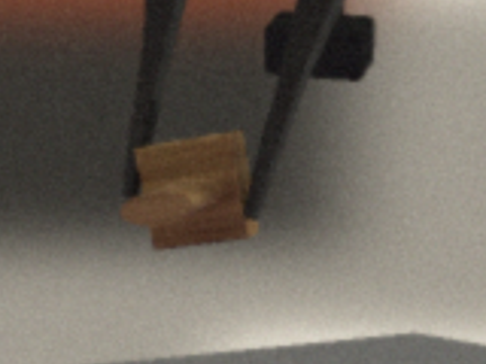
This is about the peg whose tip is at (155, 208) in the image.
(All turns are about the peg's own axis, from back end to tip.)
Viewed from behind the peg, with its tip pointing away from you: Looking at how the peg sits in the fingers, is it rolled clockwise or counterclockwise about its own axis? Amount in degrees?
clockwise, 16°

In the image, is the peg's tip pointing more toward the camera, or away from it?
toward
